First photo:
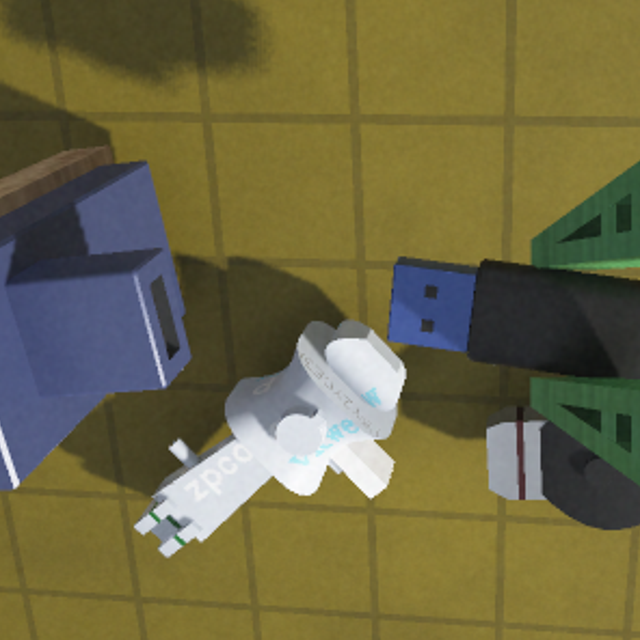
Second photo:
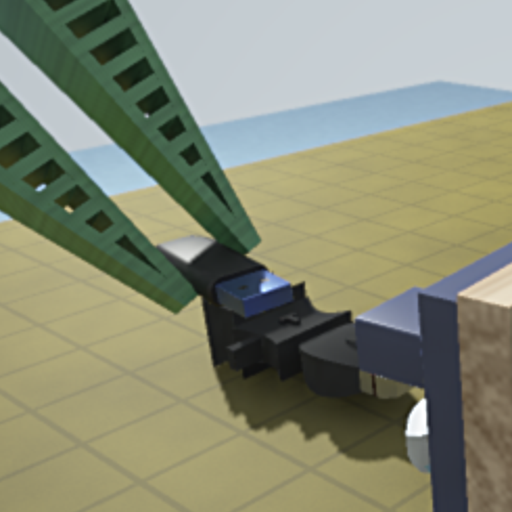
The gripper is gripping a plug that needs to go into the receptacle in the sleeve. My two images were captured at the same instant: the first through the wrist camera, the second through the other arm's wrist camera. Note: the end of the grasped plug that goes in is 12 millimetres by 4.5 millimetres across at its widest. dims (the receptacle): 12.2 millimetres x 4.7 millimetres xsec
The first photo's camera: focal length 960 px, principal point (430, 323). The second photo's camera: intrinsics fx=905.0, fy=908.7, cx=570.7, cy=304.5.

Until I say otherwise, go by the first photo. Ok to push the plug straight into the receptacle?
Not yet. Swing the plug's tail end 13 deg toward the top of the picture and 4 deg toward the viewer, pivoting on its tip. Move the plug 2.0 mm toward the viewer. Then push it straight in.
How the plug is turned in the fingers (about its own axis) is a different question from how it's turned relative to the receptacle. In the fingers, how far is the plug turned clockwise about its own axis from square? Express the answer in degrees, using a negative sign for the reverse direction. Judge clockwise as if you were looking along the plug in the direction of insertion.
-21
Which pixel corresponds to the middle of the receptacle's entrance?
(165, 317)
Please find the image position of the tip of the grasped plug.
(392, 298)
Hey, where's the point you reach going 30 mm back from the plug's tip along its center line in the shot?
(598, 327)
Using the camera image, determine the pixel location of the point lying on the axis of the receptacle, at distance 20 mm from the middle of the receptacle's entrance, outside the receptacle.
(293, 305)
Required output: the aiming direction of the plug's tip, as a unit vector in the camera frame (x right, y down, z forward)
[-0.99, -0.14, 0.08]
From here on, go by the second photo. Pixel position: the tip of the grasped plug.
(268, 300)
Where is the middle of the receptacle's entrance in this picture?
(387, 327)
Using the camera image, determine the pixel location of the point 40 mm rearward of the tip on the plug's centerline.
(184, 254)
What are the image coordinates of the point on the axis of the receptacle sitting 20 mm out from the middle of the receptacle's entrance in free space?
(313, 307)
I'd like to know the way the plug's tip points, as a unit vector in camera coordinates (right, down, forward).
[0.73, 0.28, -0.62]
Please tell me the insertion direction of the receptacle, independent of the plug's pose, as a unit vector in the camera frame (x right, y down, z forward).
[0.87, 0.20, -0.45]
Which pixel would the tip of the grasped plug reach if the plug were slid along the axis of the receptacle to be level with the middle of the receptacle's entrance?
(391, 333)
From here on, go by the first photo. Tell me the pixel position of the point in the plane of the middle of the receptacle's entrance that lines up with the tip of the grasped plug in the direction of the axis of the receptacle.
(171, 318)
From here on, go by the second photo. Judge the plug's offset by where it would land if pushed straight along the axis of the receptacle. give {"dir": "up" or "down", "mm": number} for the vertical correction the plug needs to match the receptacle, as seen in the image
{"dir": "up", "mm": 1.1}
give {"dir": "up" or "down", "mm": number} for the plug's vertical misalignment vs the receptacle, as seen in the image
{"dir": "down", "mm": 1.1}
